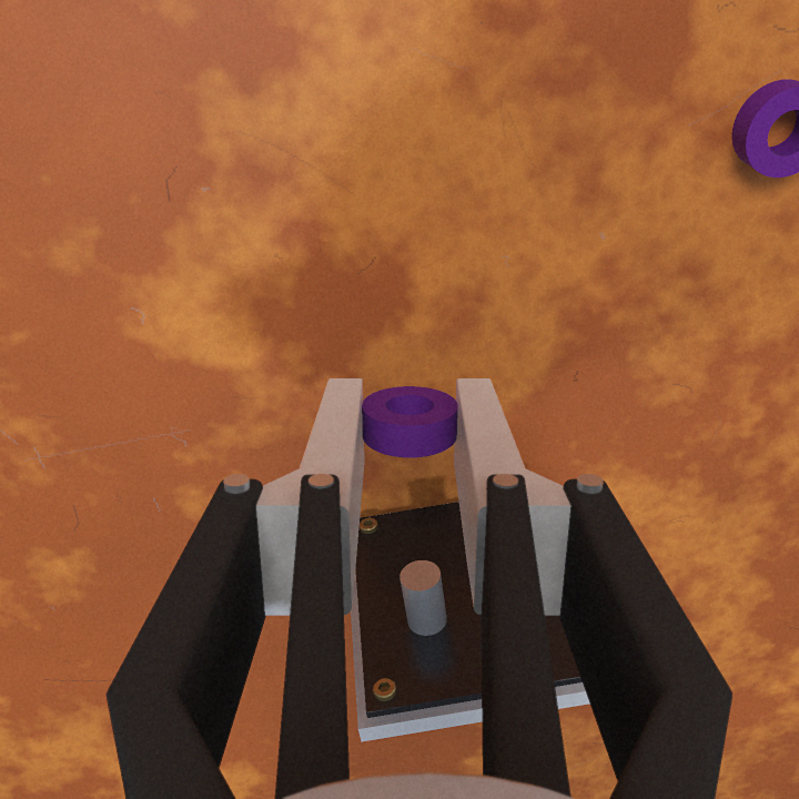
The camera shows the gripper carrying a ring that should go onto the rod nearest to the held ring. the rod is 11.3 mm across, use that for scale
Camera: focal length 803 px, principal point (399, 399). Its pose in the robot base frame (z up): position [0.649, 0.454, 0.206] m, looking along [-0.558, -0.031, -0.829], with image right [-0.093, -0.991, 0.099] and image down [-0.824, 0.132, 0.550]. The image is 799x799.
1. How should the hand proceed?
Tilt the ring's back end 8° left and 10° towards the camera, pivoting on its leading end. Move the ring 2.8 mm left and 0.9 mm towards the camera. Then guide it straight on.
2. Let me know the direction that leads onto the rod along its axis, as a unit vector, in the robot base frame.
[-1.00, -0.03, 0.00]
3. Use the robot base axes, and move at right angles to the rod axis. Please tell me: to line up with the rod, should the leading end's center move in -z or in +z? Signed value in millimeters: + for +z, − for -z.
0.9
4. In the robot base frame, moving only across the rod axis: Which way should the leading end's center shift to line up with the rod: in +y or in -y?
+y
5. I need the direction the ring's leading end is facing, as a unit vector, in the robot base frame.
[-0.98, 0.11, 0.17]
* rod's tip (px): (420, 575)
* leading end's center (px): (409, 436)
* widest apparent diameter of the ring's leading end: 94 px
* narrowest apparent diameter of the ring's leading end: 42 px
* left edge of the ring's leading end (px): (362, 437)
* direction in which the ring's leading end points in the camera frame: [0.00, 0.92, 0.40]
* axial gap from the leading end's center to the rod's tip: 46.9 mm
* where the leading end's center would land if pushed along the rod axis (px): (429, 571)
